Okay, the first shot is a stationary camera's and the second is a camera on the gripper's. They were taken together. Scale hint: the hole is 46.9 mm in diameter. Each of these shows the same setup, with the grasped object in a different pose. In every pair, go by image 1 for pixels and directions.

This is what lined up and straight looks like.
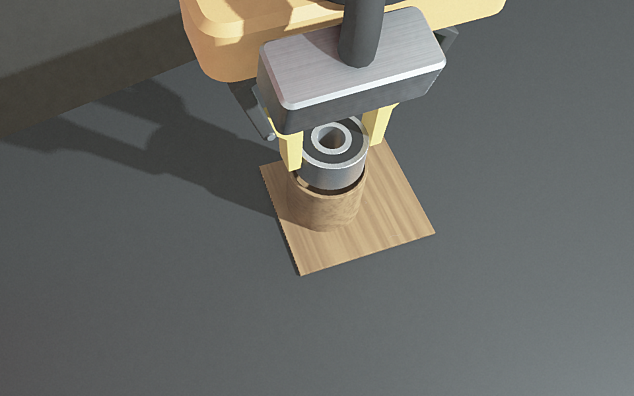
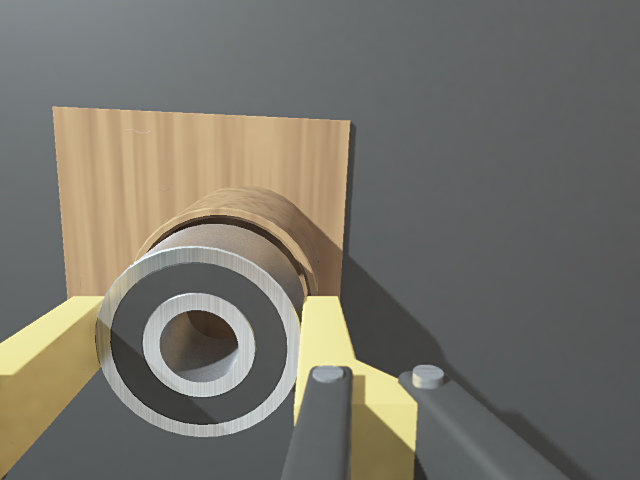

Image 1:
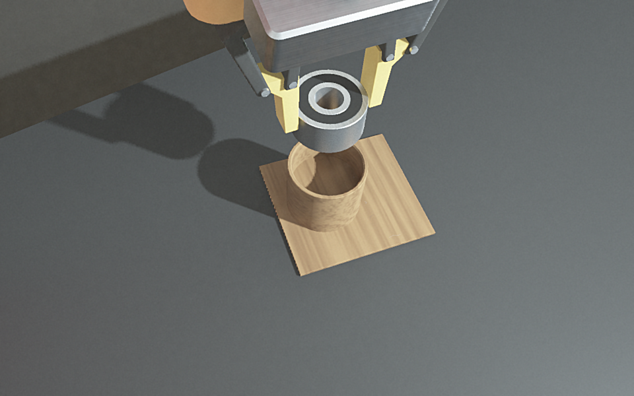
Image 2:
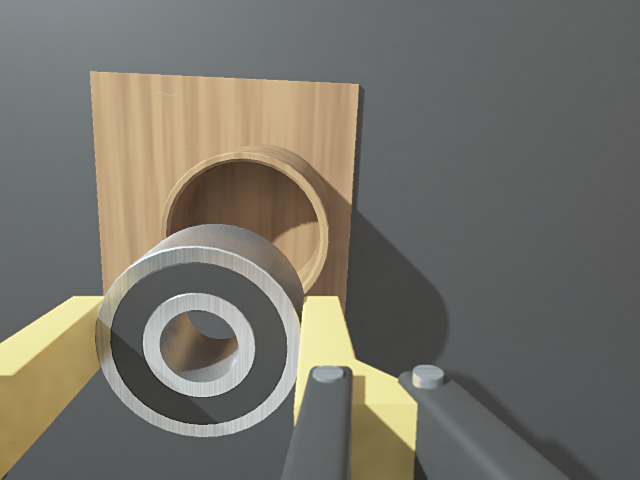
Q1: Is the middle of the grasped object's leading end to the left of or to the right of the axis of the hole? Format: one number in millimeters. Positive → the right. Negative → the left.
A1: -3.9
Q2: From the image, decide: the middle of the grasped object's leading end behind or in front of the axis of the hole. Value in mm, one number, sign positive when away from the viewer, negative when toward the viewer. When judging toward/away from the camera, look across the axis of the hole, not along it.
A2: 12.7
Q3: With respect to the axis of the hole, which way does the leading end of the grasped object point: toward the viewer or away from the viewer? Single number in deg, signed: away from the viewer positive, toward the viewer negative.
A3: 0.6
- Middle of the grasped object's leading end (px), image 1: (327, 122)
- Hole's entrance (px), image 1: (327, 164)
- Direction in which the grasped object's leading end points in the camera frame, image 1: [-0.04, 0.52, 0.85]

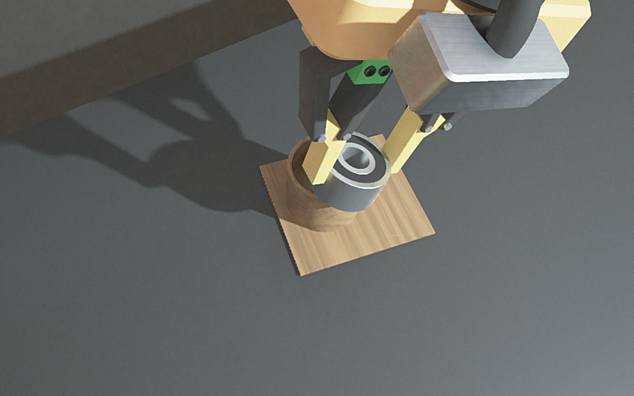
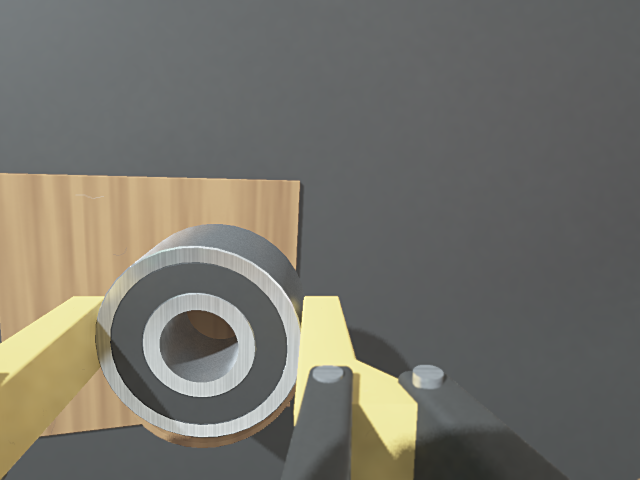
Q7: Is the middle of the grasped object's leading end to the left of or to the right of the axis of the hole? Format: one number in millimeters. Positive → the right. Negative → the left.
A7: 10.6
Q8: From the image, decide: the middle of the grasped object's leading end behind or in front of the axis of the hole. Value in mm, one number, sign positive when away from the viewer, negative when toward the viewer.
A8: -17.5
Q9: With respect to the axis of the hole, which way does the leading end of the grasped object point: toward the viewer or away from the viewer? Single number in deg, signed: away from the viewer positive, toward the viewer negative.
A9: -10.7
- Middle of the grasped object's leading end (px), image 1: (341, 182)
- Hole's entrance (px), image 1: (327, 164)
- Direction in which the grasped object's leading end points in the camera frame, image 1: [-0.33, 0.61, 0.72]

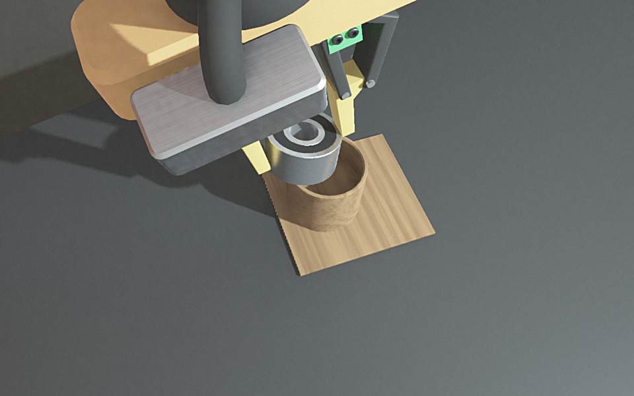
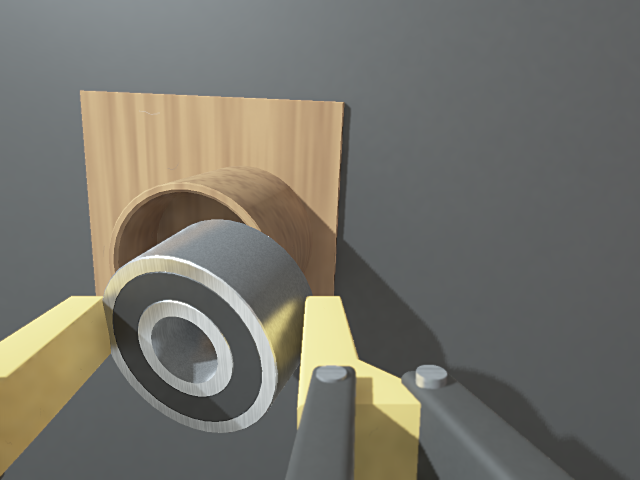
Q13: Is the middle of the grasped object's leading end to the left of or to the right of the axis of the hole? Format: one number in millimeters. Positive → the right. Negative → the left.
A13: -18.0
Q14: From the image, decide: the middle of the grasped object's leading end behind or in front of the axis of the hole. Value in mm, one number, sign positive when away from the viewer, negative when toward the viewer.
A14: -5.8
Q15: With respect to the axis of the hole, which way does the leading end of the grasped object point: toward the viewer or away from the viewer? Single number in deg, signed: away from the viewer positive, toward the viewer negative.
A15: -11.2
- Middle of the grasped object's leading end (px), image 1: (299, 158)
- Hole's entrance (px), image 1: (327, 164)
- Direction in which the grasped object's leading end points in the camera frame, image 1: [-0.13, 0.67, 0.73]
